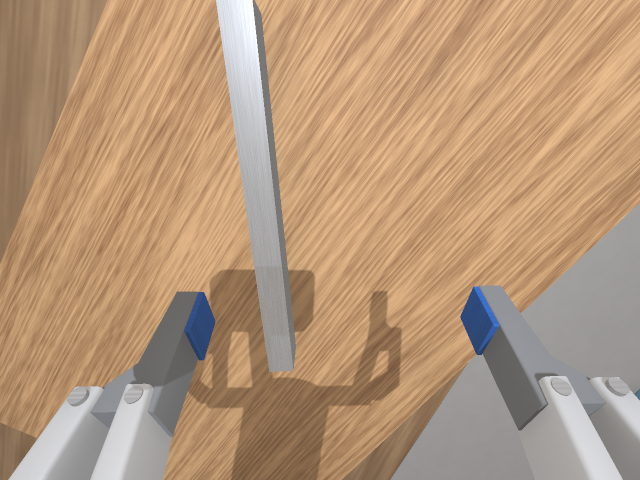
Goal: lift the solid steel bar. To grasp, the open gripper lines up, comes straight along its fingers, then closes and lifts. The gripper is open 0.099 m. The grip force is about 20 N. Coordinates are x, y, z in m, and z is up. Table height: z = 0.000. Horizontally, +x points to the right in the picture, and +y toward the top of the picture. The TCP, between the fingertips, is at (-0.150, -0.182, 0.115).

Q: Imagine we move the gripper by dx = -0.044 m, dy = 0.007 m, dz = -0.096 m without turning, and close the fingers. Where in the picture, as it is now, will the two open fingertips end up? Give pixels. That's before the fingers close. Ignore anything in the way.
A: (191, 222) and (337, 219)

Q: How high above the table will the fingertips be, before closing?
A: 0.019 m

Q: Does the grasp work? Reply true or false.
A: true

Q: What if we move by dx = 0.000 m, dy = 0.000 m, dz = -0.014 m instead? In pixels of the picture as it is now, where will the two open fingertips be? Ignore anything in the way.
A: (221, 288) and (450, 284)

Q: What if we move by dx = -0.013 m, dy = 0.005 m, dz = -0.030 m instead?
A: (202, 262) and (410, 258)
